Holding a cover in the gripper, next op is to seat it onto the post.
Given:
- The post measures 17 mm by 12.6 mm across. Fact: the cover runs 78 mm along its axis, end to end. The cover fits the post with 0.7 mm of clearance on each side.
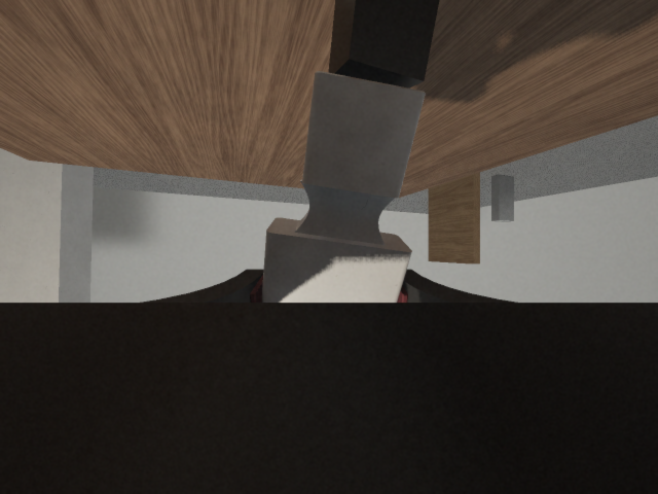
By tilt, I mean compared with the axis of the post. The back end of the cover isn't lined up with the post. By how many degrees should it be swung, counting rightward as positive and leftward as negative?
+3°
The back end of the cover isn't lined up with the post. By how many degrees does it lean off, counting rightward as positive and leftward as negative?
-3°
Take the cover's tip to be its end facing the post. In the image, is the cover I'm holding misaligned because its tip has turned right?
Yes
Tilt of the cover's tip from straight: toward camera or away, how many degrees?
Toward, 4°
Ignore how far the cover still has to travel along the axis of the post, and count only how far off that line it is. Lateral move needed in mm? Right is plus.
1.5 mm
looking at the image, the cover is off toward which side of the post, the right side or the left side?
the left side
